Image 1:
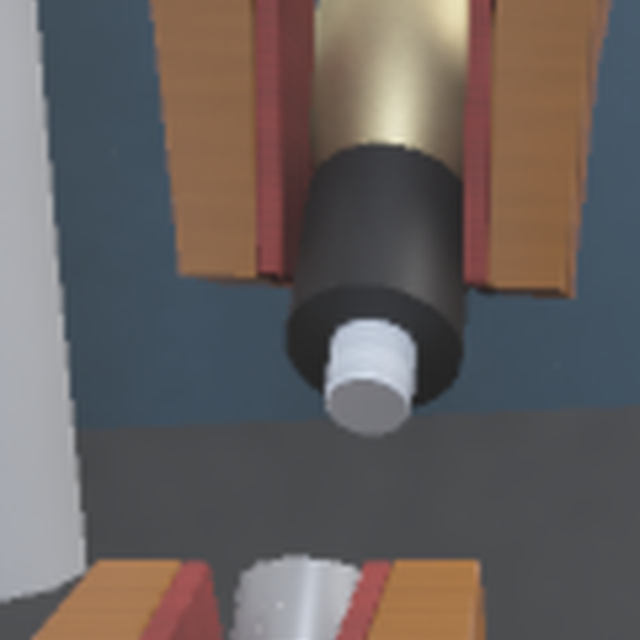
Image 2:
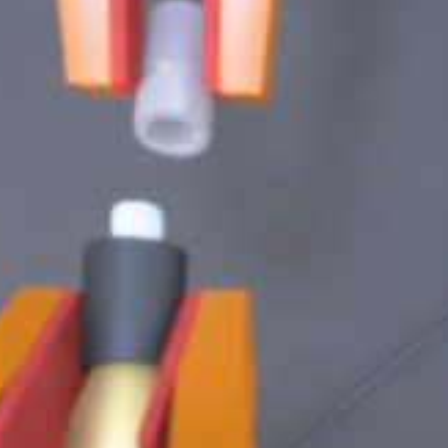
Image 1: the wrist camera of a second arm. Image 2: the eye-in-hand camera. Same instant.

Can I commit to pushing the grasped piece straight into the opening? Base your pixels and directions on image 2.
Not yet. Tilt the grasped piece's rear end 4° left and 9° to the near side, pivoting on its tip. Move the grasped piece 3.9 mm right and 1.9 mm to the far side. Then guide it straight in.
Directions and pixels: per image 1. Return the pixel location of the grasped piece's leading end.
(367, 407)
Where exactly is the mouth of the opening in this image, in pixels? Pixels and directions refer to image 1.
(314, 593)
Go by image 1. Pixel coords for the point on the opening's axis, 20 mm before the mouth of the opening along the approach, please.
(338, 392)
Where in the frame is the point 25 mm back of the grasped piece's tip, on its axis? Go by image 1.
(390, 211)
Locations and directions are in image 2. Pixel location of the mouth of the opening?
(172, 133)
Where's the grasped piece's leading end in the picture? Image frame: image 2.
(138, 211)
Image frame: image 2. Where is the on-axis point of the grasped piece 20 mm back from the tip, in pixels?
(133, 337)
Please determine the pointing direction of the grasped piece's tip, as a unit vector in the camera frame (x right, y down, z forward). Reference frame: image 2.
[-0.02, -0.98, 0.20]
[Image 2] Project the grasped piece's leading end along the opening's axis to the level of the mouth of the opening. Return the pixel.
(148, 122)
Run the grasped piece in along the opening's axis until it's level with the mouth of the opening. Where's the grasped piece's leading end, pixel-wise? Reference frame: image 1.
(349, 578)
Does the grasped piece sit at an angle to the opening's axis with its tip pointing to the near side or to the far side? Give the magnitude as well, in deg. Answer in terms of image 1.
10° to the near side
